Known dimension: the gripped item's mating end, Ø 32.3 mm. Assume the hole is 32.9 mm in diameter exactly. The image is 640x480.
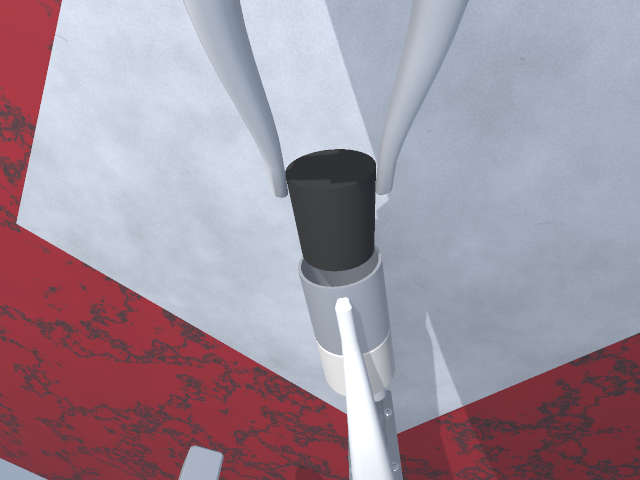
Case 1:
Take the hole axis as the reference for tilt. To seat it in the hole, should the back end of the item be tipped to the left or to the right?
left
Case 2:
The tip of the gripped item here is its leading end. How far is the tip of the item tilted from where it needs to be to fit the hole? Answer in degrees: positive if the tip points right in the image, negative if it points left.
-4°
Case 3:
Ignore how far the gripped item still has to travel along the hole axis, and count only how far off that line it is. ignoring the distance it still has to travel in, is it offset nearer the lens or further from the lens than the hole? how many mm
further from the lens, 3.8 mm
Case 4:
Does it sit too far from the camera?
Yes.
